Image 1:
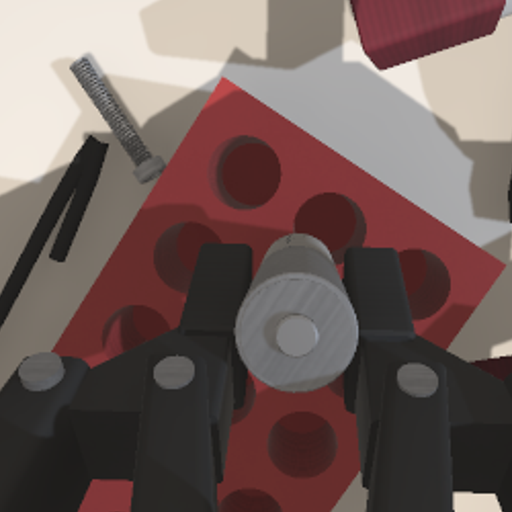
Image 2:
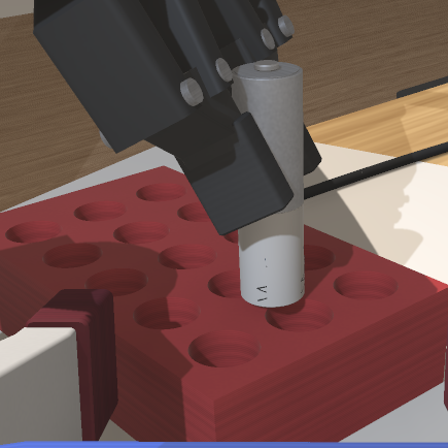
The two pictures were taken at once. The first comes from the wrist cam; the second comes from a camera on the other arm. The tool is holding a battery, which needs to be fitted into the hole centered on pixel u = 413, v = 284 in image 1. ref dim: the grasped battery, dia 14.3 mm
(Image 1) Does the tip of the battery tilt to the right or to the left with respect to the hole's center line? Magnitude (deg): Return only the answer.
0°
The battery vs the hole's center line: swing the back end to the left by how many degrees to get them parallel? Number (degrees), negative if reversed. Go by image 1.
0
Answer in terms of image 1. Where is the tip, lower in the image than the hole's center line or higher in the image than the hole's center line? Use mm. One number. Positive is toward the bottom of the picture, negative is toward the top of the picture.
-3.5
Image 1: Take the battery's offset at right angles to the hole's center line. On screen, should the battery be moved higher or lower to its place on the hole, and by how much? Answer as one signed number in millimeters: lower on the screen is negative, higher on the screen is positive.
-3.5 mm
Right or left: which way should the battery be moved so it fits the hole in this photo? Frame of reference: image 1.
right
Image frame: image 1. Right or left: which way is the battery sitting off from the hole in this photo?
left
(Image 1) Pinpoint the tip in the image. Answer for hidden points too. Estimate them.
(298, 268)
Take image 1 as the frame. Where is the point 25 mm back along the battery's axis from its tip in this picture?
(297, 292)
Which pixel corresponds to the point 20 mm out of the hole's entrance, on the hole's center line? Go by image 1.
(437, 306)
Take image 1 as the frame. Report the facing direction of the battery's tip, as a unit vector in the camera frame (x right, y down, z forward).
[0.02, -0.11, 0.99]
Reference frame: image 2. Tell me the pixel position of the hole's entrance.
(224, 348)
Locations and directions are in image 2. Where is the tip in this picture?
(272, 293)
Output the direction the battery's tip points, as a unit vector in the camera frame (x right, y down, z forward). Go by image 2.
[0.03, 0.87, 0.48]
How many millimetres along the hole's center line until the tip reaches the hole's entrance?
1.0 mm
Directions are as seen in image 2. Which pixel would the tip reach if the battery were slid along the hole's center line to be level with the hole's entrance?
(272, 297)
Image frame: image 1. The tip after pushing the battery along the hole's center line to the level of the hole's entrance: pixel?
(298, 267)
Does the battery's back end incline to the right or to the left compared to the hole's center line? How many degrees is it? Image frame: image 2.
0°
